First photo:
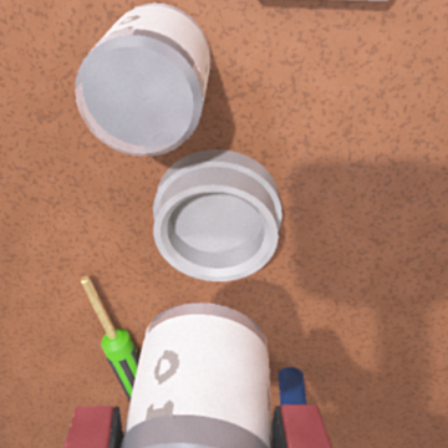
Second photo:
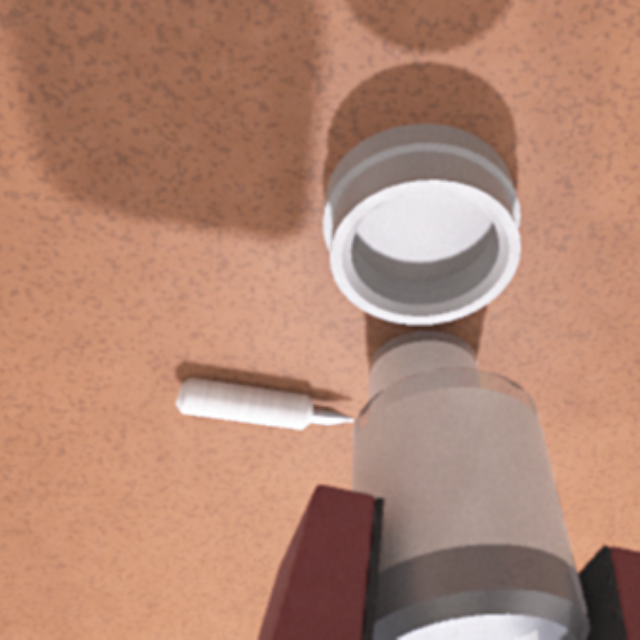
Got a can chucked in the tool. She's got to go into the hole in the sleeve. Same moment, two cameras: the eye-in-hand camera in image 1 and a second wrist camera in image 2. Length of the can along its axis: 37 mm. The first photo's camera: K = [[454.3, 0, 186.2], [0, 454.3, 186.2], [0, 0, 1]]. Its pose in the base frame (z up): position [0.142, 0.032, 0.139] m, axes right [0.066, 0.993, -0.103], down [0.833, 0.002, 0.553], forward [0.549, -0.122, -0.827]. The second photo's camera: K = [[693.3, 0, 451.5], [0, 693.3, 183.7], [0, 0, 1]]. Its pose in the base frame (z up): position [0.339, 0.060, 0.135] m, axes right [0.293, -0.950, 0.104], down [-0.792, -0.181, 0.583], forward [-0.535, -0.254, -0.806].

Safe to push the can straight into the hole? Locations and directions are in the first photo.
Yes. It's lined up and straight, so push it straight in.
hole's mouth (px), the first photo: [214, 236]
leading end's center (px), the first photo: [206, 339]
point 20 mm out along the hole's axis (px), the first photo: [211, 279]
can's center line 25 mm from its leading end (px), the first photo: [198, 434]
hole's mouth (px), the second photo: [426, 258]
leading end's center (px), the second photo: [445, 420]
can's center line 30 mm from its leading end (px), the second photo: [466, 605]
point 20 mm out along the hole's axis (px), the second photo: [434, 325]
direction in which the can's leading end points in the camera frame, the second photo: [-0.11, -0.58, 0.81]
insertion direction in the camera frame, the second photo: [-0.10, -0.58, 0.81]
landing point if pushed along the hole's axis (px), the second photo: [427, 258]
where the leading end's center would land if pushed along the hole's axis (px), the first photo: [214, 236]
